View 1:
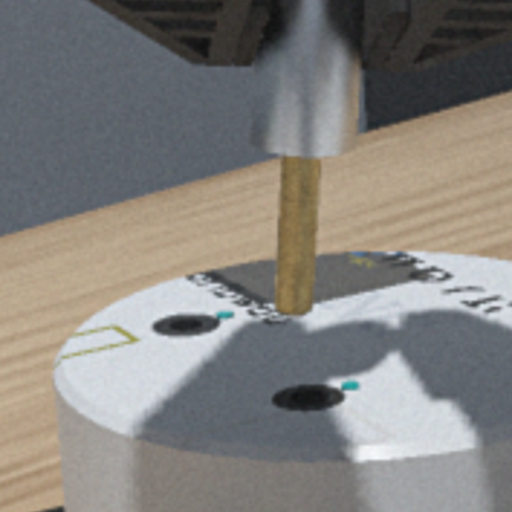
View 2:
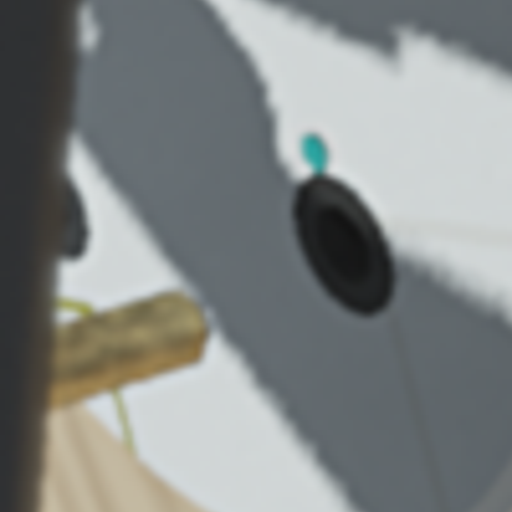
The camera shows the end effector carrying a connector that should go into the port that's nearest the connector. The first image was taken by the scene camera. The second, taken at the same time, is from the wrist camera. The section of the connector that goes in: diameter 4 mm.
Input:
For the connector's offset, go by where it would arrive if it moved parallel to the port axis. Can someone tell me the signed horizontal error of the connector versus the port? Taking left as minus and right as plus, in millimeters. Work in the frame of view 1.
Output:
-1 mm
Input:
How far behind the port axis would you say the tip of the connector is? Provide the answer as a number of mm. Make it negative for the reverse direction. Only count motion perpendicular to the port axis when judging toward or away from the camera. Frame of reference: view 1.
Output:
0
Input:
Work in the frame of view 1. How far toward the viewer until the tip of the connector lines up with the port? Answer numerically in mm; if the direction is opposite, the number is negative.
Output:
0
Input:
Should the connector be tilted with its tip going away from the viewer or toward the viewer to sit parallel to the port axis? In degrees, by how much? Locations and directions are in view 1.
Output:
0°
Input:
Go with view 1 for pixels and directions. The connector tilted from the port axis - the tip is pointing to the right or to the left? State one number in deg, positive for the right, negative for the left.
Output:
-6
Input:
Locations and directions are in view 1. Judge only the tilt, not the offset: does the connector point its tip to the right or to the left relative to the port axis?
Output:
left
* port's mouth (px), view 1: (308, 397)
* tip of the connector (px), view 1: (293, 312)
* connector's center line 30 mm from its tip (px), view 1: (308, 25)
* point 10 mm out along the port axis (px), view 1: (303, 305)
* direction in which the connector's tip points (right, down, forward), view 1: [-0.03, 0.96, 0.27]
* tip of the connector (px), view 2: (191, 324)
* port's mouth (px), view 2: (343, 244)
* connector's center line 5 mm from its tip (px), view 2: (108, 350)
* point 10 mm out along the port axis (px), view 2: (180, 311)
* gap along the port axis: 9 mm
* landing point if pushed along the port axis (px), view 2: (343, 261)
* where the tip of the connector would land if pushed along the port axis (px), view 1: (298, 398)
